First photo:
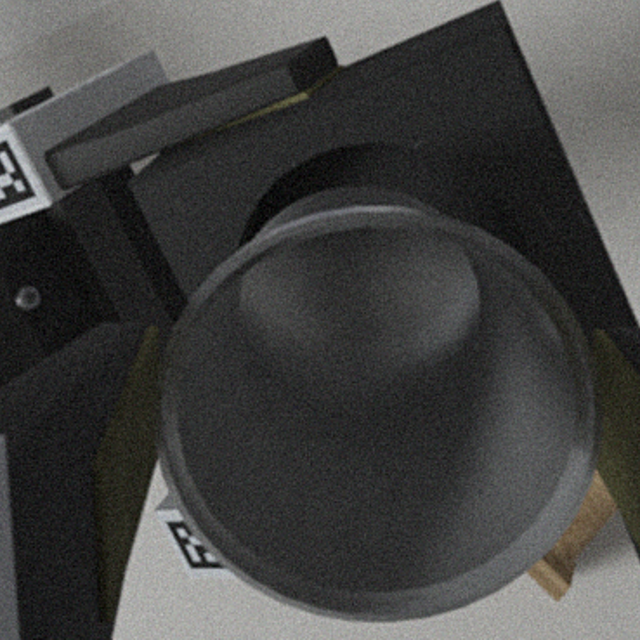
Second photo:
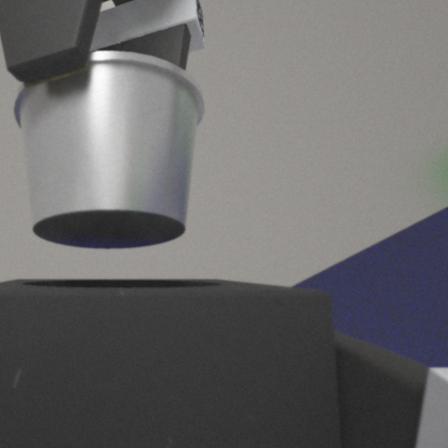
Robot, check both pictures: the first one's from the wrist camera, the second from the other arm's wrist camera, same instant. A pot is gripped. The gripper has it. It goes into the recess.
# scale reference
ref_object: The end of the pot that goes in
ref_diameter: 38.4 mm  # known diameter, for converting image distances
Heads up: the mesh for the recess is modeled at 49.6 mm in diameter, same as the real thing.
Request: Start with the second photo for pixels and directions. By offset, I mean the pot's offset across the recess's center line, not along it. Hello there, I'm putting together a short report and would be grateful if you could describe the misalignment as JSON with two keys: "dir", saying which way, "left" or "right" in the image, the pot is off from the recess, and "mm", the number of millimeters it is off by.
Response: {"dir": "left", "mm": 3}

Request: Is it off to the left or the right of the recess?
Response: left

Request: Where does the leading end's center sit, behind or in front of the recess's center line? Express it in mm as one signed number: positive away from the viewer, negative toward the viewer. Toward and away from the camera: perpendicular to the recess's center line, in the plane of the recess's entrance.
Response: -1

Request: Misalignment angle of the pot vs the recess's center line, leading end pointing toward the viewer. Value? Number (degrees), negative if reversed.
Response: 10

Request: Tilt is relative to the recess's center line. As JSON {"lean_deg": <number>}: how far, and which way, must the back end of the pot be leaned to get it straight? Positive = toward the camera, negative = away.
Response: {"lean_deg": 10}
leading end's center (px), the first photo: (358, 307)
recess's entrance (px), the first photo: (380, 286)
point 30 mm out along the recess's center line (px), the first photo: (361, 381)
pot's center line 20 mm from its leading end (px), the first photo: (367, 368)
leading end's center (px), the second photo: (108, 232)
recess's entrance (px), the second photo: (120, 283)
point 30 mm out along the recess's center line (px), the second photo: (119, 167)
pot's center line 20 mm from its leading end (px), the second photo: (108, 160)
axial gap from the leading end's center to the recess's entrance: 13 mm
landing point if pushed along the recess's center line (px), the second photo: (108, 283)
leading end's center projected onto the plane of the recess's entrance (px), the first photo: (366, 273)

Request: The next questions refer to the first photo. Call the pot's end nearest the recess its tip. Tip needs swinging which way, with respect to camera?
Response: Toward the camera.
